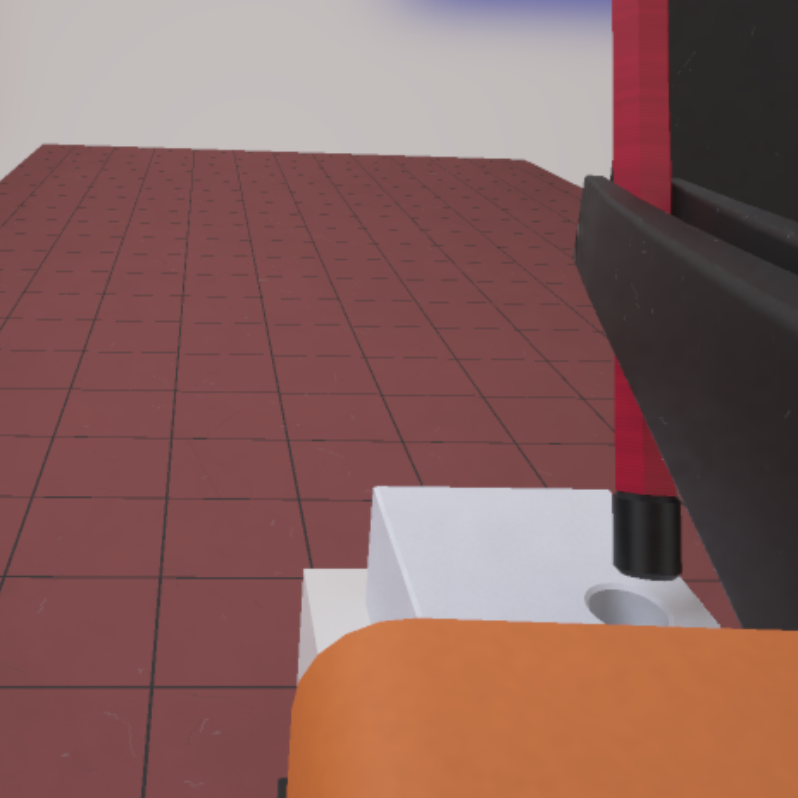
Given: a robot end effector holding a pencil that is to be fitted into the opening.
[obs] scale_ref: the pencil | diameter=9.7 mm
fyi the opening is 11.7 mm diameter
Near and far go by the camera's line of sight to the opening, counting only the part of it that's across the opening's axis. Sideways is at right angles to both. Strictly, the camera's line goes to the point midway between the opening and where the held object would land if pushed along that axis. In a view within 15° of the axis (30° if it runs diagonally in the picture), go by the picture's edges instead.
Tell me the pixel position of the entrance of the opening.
(628, 608)

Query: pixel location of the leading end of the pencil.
(647, 575)

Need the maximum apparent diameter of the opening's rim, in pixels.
83 px

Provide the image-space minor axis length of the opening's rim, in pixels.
41 px

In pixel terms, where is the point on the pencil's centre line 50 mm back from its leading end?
(643, 246)

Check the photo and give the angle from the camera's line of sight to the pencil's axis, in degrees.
81°

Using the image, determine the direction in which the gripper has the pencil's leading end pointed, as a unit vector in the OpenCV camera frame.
[-0.06, 0.98, -0.18]

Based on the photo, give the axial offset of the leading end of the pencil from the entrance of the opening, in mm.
8.2 mm

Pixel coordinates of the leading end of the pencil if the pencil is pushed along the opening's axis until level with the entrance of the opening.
(640, 623)

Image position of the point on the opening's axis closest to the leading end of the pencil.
(634, 560)

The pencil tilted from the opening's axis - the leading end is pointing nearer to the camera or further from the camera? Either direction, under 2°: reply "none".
Nearer

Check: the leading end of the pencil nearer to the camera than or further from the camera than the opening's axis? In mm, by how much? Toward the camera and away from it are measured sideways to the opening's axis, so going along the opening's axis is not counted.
Nearer, 3.3 mm

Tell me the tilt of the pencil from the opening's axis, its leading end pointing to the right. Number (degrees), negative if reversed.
8

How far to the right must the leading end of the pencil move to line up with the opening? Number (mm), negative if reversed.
-1.9

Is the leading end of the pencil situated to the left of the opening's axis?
No
